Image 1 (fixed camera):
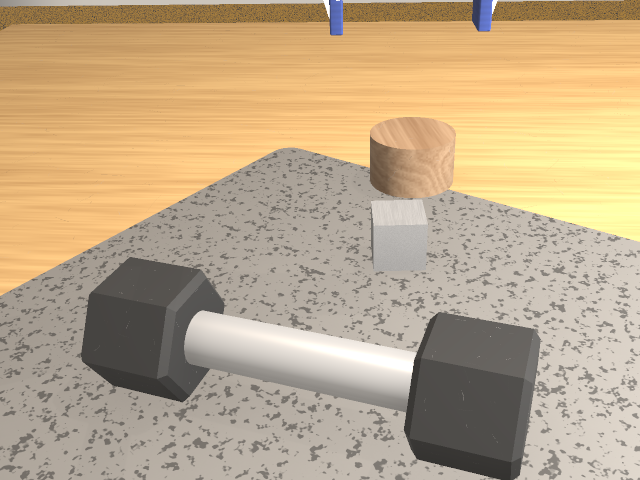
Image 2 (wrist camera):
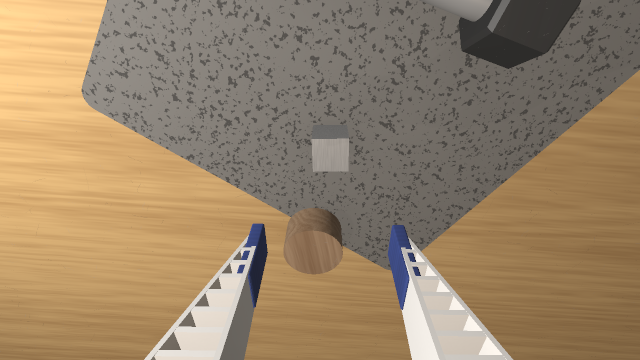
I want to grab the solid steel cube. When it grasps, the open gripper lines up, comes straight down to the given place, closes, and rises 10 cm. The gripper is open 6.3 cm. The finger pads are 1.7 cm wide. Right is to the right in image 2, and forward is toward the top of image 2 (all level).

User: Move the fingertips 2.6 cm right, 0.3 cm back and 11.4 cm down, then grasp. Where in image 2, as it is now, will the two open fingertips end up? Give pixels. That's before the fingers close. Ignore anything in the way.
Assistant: (320, 148) and (396, 148)

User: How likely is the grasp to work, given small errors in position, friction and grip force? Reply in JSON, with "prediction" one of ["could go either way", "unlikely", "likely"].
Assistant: {"prediction": "unlikely"}
